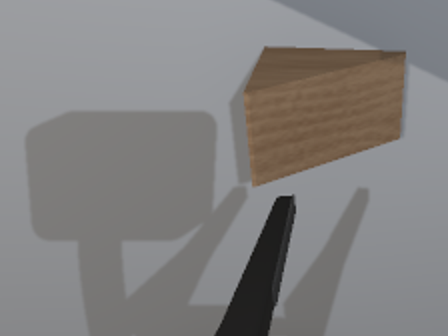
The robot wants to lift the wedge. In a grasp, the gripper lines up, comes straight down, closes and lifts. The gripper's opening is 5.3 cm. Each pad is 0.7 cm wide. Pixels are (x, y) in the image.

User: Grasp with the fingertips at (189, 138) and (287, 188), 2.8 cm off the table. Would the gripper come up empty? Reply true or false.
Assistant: true
